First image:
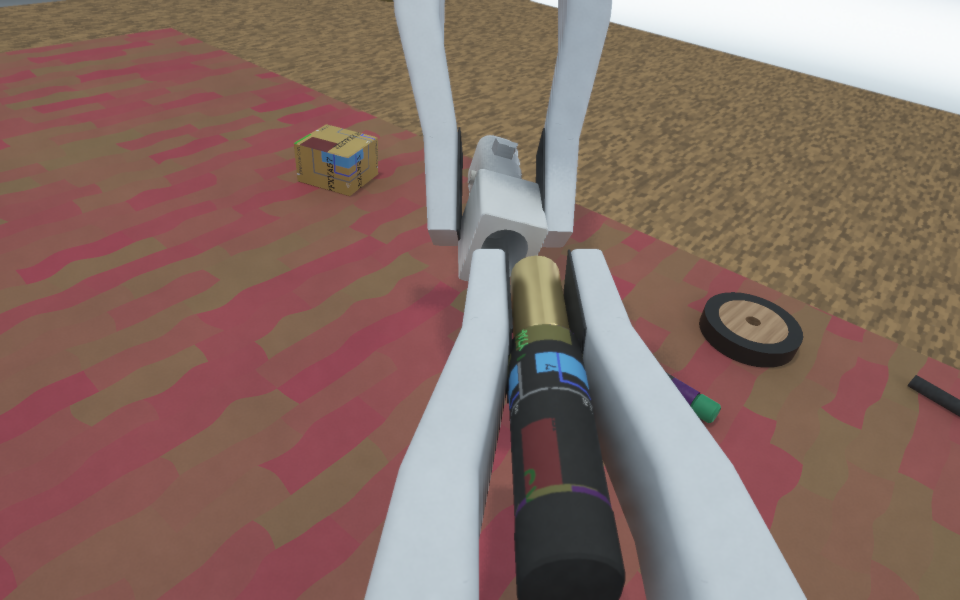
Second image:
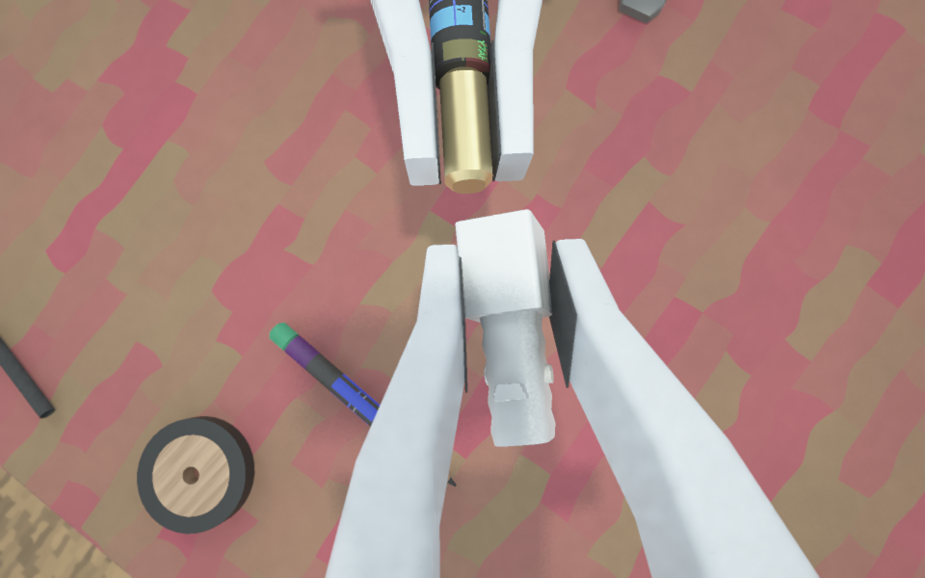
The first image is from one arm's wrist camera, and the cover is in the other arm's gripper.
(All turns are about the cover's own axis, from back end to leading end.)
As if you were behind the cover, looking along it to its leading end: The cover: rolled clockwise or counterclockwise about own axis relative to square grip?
Counterclockwise

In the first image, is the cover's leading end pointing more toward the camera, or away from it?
Toward
